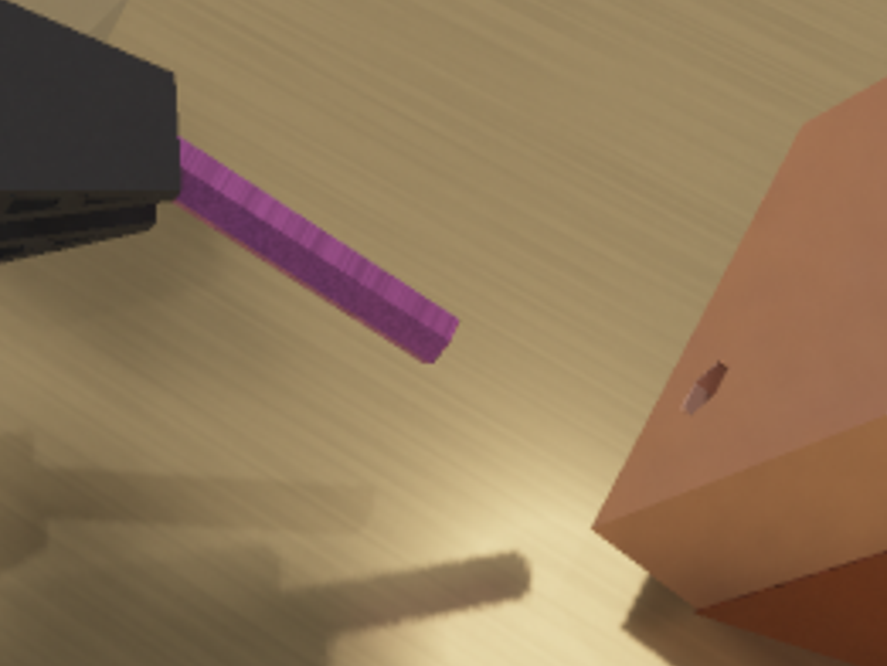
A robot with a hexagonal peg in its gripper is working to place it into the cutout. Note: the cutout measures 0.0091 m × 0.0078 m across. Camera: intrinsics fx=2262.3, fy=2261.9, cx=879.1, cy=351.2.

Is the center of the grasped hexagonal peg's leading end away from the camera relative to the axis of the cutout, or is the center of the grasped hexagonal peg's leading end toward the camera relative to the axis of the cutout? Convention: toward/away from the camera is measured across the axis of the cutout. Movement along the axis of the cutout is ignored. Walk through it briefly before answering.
Tip at (442, 342), cutout at (704, 387)
Gap along the axis ≈ 28.7 mm
Pushed straight in, it lands at (611, 471)
Its miss has a component of 21.2 px away from the camera
Scale that way ≈ 2.45 px/mm
Offset = 21.2 / 2.45 = 8.7 mm
Answer: away
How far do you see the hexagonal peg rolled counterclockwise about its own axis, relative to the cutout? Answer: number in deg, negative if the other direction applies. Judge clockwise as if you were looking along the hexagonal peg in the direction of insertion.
11
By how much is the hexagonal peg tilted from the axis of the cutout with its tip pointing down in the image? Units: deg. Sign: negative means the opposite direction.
-4
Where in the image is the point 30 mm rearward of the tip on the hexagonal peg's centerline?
(241, 212)
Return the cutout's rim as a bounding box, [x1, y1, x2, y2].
[682, 362, 727, 414]
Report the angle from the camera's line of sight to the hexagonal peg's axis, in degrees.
78°
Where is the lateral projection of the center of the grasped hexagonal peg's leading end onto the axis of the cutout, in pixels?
(535, 252)
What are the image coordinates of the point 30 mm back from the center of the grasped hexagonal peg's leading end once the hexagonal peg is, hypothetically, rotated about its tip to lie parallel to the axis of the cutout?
(253, 197)
